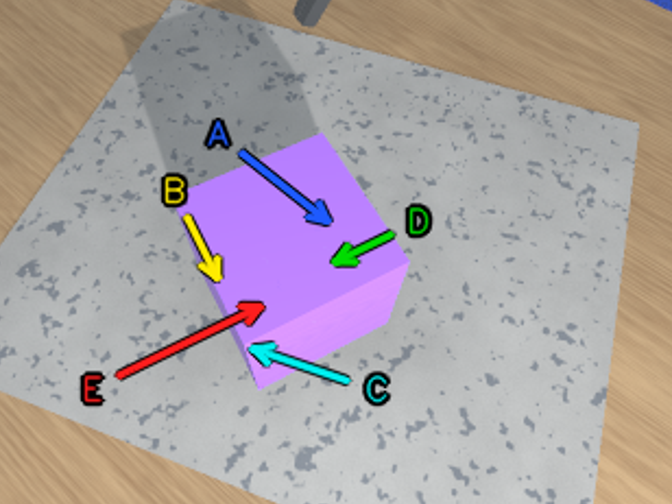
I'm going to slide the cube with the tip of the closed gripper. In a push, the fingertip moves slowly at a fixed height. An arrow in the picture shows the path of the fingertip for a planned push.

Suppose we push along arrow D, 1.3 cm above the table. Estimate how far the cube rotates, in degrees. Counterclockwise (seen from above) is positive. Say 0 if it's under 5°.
0
